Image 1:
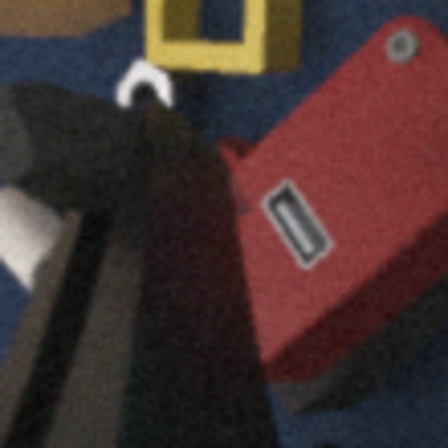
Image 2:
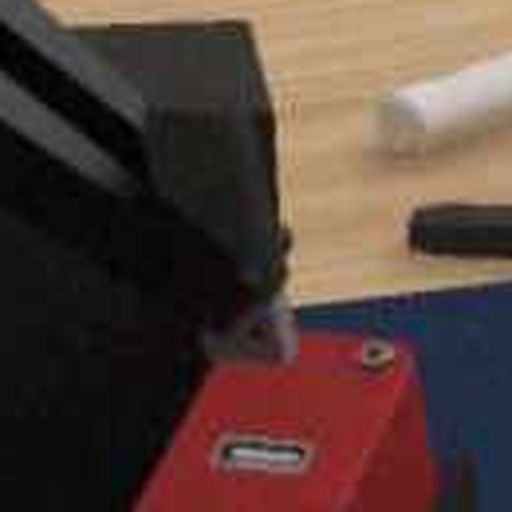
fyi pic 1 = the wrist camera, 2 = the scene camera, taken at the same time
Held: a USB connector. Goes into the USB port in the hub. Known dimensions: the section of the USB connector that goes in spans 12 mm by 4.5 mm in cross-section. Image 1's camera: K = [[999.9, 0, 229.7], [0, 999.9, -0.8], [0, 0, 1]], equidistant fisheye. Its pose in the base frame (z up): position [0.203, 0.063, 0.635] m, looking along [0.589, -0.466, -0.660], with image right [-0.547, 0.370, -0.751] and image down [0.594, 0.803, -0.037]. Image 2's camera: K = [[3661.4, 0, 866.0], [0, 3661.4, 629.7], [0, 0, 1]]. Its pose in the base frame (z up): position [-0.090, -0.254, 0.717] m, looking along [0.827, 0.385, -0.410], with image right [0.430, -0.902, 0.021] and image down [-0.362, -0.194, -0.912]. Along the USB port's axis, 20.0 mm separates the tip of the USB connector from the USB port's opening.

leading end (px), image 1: (222, 182)
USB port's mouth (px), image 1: (296, 223)
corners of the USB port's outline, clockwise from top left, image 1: (264, 203), (287, 182), (330, 245), (305, 266)
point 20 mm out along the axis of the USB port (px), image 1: (224, 207)
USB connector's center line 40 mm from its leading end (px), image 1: (15, 136)
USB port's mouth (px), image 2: (261, 454)
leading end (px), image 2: (253, 354)
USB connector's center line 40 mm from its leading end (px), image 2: (191, 109)
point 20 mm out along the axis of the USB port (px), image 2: (236, 344)
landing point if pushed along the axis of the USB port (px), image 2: (279, 465)
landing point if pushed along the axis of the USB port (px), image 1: (294, 200)

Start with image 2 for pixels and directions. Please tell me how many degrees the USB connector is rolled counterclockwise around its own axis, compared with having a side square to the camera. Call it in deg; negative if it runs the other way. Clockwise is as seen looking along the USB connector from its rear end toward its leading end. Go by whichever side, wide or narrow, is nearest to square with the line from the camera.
-32

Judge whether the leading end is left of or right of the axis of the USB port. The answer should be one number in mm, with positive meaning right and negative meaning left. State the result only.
2.0

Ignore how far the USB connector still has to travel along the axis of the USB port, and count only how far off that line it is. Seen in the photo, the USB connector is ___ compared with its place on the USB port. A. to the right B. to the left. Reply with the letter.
A

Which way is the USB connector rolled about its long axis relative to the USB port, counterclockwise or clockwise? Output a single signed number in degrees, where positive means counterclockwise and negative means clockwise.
-4

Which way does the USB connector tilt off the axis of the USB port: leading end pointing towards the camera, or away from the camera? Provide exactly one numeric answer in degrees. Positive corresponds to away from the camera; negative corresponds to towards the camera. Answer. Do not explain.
-2

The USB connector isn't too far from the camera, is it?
No, it isn't.

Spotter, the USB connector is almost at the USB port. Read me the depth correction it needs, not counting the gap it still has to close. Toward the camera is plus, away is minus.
-3.0 mm

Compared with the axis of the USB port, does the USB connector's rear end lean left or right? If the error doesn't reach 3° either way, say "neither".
neither

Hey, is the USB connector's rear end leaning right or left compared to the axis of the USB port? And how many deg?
left, 1°

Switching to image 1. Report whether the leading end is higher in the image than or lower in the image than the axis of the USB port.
higher

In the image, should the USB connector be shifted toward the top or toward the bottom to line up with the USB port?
Toward the bottom
